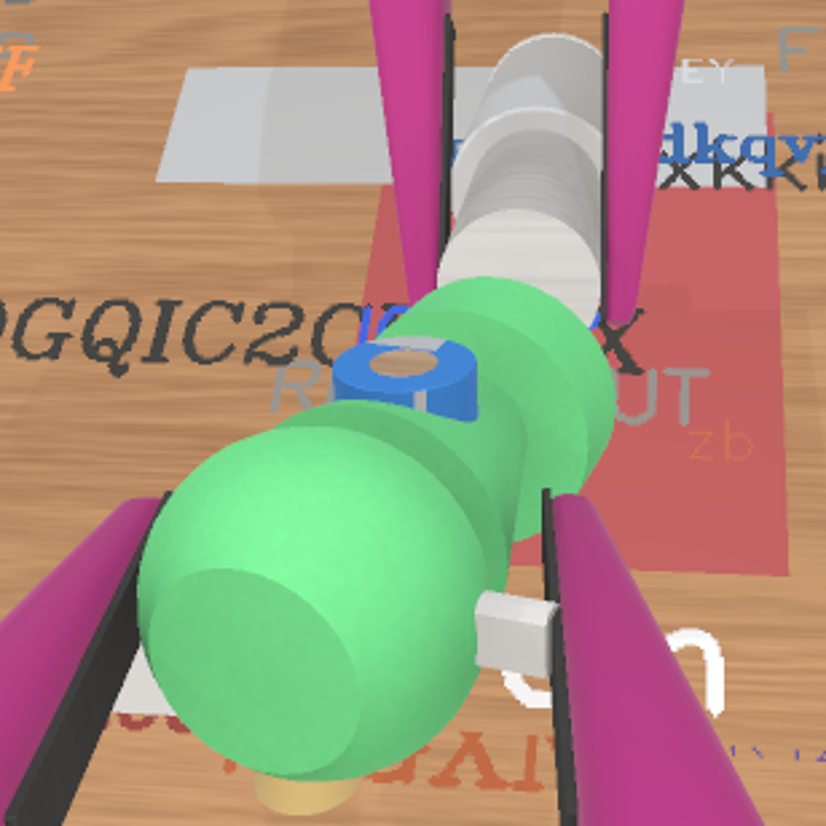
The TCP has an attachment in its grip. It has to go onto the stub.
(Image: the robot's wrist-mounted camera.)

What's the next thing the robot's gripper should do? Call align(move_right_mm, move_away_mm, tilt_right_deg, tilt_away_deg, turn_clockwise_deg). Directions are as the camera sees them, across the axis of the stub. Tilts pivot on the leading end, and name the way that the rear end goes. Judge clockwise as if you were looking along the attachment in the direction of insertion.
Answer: align(-0.1, -3.1, 15, -3, 0)
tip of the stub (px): (518, 288)
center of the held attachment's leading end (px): (500, 389)
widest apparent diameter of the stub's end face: 164 px
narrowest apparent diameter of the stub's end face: 153 px
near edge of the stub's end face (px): (533, 210)
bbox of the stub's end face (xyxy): [437, 209, 600, 363]
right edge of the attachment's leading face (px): (614, 425)
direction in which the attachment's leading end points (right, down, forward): [0.32, -0.33, 0.89]
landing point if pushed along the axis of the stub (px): (515, 312)
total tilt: 16°
